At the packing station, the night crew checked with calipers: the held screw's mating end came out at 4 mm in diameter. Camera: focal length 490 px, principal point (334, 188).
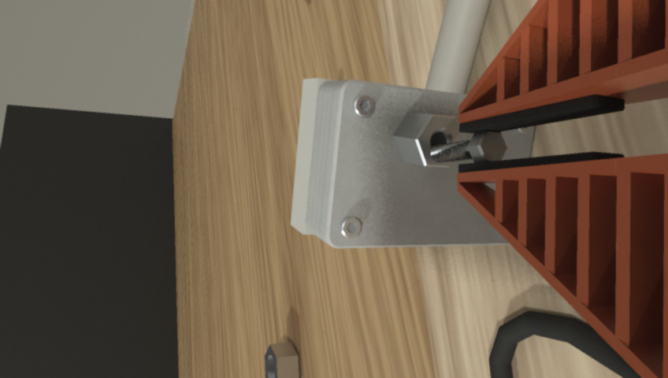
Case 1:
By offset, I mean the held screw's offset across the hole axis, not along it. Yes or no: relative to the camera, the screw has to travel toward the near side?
No

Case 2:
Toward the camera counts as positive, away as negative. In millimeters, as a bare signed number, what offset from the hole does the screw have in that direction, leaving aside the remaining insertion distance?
0.8

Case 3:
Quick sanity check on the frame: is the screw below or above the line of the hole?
Below

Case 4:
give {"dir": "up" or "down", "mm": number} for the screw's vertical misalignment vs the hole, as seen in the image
{"dir": "down", "mm": 2.9}

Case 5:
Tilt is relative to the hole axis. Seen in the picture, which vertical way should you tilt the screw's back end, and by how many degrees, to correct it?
Down, 11°

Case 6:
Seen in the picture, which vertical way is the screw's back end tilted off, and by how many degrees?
Up, 11°

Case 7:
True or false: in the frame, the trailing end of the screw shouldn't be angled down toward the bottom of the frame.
False

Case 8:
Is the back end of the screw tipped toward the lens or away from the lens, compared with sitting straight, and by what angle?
Toward the lens, 2°

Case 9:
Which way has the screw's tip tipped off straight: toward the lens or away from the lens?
Away from the lens, by 2°.

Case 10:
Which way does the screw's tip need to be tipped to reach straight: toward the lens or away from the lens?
Toward the lens, by 2°.
